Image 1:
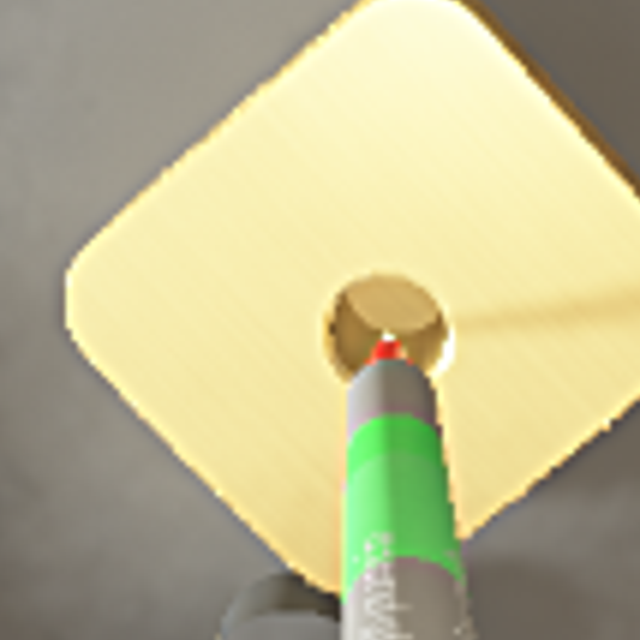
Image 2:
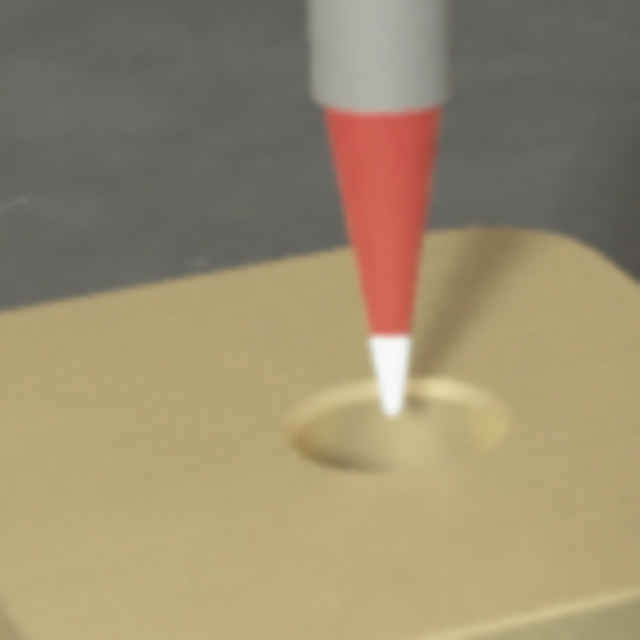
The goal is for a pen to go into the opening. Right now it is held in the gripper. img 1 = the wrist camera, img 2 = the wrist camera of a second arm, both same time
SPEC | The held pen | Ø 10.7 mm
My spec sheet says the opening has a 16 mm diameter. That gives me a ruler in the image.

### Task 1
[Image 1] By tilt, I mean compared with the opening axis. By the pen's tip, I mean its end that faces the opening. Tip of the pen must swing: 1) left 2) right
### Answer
2
